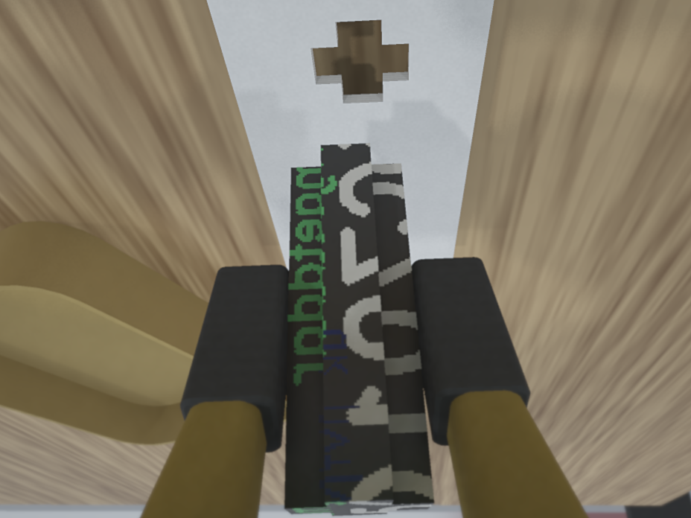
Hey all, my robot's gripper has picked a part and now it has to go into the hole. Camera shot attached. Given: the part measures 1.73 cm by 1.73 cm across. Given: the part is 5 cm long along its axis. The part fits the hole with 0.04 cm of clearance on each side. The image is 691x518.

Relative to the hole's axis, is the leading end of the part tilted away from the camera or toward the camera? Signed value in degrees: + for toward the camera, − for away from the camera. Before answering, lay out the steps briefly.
Leading end at [346, 179]
30 mm back along its center line: [353, 355]
If it were straight, that would be at [342, 349]
The difference has a component of 6.8 px away from the camera
At about 3.06 px/mm, that's 6.8 / 3.06 = 2.2 mm
Its back end leans asin(2.2 / 30) = 4° that way, so its leading end points toward the camera
So: 4
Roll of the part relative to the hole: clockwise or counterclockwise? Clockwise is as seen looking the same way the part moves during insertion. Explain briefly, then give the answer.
Across its leading end, its midline runs from [293, 181] to [399, 177]
Matched to the hole, that would run from [293, 183] to [399, 176]
So it's rolled about 3° clockwise
So: clockwise
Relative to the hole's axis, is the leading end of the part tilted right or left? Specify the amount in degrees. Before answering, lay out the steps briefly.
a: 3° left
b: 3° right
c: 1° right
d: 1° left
Leading end at [346, 179]
30 mm back along its center line: [353, 355]
If it were straight, that would be at [342, 349]
The difference has a component of 11.5 px right
At about 7.38 px/mm, that's 11.5 / 7.38 = 1.6 mm
Its back end leans asin(1.6 / 30) = 3° that way, so its leading end points left
So: a
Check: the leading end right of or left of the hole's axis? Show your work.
Leading end at [346, 179], hole at [360, 64]
Gap along the axis ≈ 28.0 mm
Pushed straight in, it lands at [349, 68]
Its miss has a component of 11.1 px left
Scale that way ≈ 5.3 px/mm
Offset = 11.1 / 5.3 = 2.1 mm
So: left
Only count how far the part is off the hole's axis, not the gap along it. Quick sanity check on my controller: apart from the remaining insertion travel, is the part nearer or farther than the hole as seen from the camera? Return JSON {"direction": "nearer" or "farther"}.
{"direction": "farther"}
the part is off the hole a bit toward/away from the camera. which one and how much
away, 0.8 mm
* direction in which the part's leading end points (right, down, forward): [-0.03, -0.88, 0.47]
